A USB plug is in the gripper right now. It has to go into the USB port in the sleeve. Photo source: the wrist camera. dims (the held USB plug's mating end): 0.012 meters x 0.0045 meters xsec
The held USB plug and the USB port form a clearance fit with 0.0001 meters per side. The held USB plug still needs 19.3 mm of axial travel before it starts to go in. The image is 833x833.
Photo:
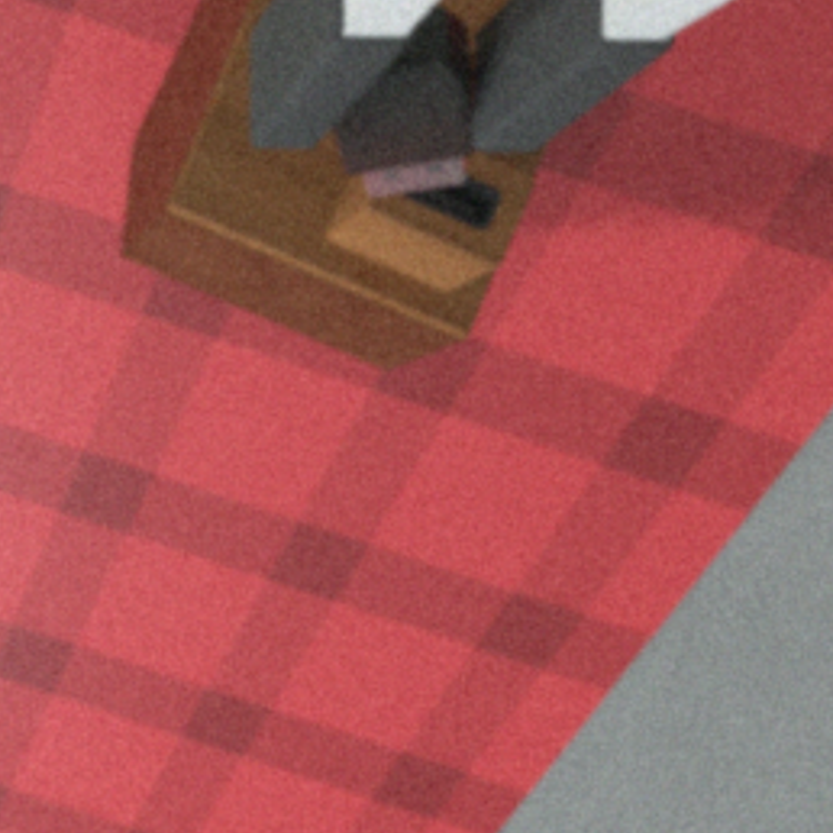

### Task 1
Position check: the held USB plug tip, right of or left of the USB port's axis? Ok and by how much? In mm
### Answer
14.2 mm left
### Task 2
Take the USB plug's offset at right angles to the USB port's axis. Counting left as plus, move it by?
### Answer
-14.2 mm
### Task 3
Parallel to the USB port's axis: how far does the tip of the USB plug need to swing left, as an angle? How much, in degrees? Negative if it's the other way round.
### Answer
29
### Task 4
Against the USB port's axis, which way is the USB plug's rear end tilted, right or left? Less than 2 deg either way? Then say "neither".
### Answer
Left
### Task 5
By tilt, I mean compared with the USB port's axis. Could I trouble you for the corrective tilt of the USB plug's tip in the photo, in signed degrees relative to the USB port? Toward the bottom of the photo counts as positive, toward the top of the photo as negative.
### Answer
-8°
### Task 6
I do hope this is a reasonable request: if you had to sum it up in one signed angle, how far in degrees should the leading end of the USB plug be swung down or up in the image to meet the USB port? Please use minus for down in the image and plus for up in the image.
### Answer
+8°
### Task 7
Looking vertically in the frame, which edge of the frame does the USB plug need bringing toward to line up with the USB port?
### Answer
The top edge
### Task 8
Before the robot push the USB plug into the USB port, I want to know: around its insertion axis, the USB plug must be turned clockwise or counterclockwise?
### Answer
Clockwise
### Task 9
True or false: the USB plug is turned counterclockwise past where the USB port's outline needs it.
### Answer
True
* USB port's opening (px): (452, 193)
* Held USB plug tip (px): (416, 174)
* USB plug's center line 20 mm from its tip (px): (402, 104)
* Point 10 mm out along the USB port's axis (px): (486, 172)
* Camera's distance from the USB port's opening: 24.1 cm
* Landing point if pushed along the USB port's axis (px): (357, 215)
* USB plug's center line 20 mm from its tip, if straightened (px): (491, 122)
